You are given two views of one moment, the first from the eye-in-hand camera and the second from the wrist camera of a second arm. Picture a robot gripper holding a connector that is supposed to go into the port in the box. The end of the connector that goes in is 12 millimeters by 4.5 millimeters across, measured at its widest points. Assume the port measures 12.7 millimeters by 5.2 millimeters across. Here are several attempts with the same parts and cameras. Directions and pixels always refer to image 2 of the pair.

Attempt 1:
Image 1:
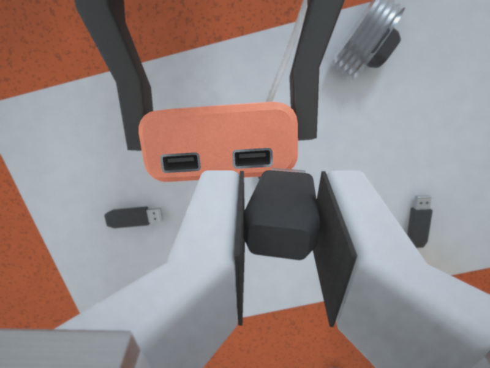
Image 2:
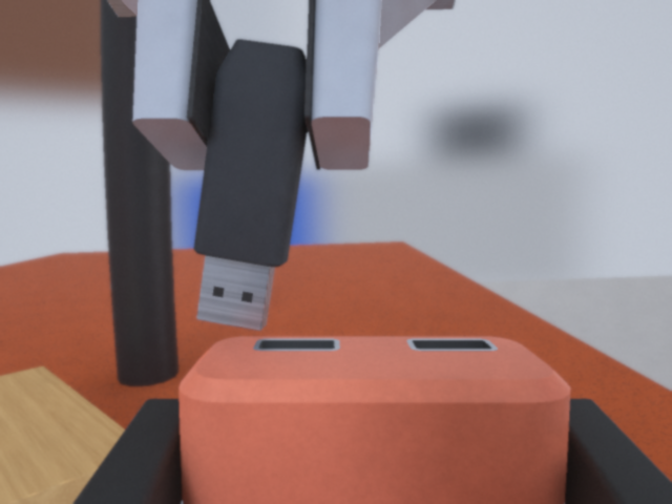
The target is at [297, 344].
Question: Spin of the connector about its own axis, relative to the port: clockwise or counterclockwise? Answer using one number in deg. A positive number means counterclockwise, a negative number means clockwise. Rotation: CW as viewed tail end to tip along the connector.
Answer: -6

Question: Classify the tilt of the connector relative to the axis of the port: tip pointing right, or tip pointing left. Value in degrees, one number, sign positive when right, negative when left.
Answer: -9

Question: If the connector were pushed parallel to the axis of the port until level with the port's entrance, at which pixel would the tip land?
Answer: [232, 334]

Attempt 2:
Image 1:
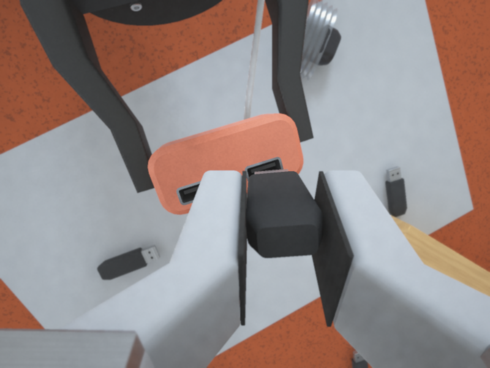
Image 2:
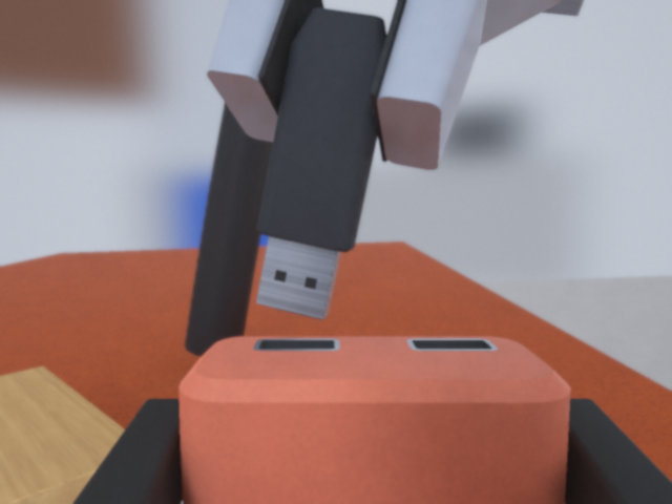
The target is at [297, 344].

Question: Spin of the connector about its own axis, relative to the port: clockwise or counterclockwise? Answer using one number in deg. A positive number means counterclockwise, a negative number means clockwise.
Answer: -10

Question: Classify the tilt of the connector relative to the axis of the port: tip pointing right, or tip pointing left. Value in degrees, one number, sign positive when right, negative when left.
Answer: -11

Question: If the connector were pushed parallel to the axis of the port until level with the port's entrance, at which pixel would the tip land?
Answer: [292, 342]

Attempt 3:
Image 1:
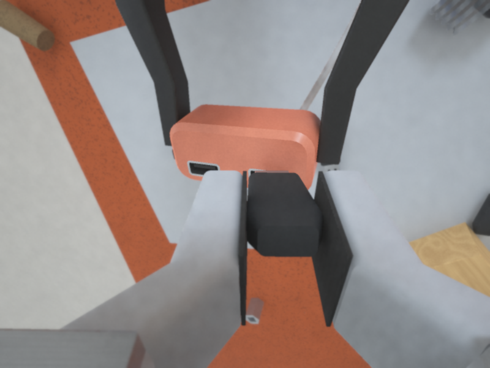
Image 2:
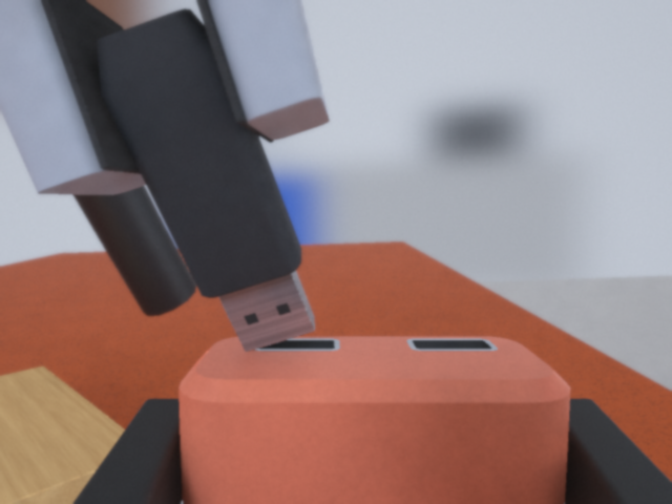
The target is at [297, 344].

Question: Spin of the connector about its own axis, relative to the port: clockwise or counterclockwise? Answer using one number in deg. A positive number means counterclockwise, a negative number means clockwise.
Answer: 0

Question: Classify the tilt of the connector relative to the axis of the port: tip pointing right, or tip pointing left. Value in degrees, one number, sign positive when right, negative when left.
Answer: 19

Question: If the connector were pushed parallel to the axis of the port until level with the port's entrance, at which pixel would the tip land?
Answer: [280, 349]
